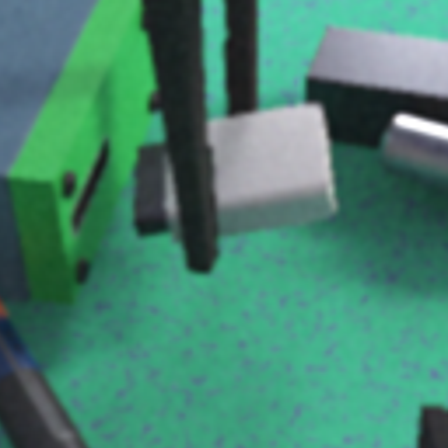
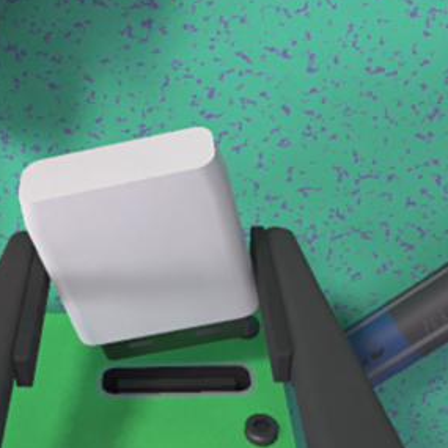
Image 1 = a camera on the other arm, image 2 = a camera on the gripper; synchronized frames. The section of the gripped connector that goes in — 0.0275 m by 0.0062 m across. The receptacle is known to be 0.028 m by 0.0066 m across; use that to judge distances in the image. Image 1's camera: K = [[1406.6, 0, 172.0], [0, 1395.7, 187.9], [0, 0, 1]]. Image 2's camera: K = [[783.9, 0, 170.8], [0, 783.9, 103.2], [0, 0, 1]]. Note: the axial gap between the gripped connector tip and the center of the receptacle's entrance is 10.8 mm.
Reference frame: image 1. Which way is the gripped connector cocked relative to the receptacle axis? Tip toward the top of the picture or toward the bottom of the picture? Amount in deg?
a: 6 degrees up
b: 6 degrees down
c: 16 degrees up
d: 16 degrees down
d

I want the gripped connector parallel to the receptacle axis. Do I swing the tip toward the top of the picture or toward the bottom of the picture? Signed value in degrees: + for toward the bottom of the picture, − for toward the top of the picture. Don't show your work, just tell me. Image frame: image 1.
-16

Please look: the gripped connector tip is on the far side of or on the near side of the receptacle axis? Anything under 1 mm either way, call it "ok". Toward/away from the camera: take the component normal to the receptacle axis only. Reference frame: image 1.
ok

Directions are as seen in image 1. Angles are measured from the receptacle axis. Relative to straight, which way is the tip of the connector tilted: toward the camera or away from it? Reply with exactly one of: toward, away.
toward
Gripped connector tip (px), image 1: (137, 191)
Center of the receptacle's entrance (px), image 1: (91, 184)
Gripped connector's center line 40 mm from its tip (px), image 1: (317, 160)
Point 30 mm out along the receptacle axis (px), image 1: (222, 200)
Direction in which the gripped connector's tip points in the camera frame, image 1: [-0.97, 0.16, 0.16]
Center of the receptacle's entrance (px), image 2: (176, 379)
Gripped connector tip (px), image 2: (177, 335)
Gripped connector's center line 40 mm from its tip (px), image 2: (119, 174)
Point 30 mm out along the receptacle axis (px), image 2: (177, 249)
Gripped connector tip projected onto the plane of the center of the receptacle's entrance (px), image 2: (177, 379)
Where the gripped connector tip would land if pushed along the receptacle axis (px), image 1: (90, 185)
